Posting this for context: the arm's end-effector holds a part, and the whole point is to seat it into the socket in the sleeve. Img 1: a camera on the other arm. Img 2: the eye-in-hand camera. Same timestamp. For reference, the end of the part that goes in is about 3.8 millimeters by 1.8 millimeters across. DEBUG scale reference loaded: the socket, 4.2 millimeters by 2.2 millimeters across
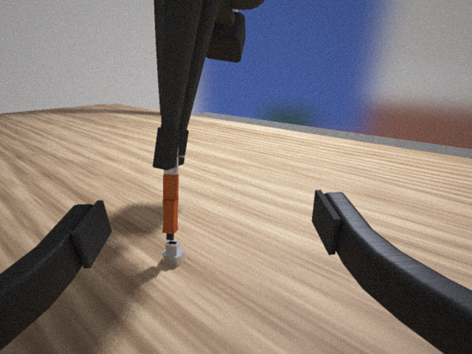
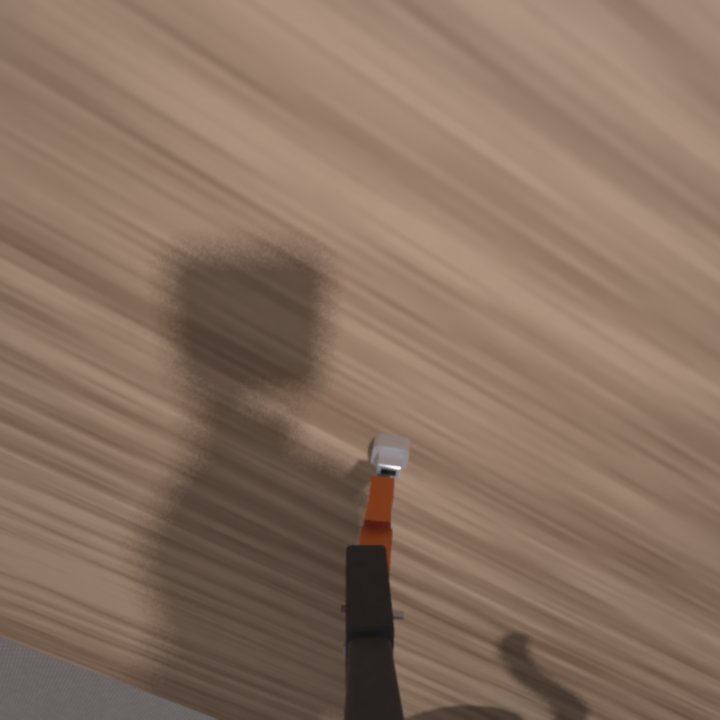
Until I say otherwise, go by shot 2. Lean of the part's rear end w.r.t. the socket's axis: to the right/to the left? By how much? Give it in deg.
0.1° right
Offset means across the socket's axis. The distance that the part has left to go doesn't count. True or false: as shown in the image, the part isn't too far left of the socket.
False
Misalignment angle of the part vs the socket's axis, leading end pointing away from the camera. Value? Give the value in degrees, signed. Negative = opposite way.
11.8
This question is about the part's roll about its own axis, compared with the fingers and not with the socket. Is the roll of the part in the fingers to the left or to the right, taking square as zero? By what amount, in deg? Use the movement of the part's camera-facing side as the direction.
0.0°
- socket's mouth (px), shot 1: (172,242)
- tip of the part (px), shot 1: (170,239)
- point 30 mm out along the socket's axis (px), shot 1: (167,193)
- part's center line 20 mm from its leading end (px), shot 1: (170,204)
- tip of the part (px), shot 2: (383,476)
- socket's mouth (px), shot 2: (388,472)
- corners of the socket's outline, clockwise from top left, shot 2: (381,468), (395,471), (394,476), (380,473)
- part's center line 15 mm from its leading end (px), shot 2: (379,510)
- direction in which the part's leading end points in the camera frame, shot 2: [0.11, -0.36, 0.93]
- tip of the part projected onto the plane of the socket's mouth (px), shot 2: (384,471)
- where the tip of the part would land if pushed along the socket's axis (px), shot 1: (170,242)
